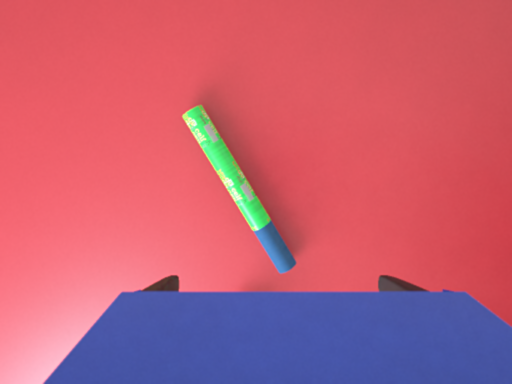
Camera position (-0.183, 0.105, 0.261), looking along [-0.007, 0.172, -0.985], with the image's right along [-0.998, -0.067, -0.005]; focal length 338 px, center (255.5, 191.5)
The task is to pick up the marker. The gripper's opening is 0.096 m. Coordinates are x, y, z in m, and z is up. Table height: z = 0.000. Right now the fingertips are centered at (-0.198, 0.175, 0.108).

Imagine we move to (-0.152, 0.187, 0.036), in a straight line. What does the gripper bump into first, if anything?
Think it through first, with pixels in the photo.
Path of the gripper's tip: (278, 282) to (206, 248)
Height above the table: 0.108 m to 0.036 m
Nothing is in the way.
Answer: Nothing

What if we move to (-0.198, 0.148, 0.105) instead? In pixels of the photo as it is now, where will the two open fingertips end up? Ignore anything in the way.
(182, 227) and (383, 226)

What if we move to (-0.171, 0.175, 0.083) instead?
(142, 259) and (315, 259)
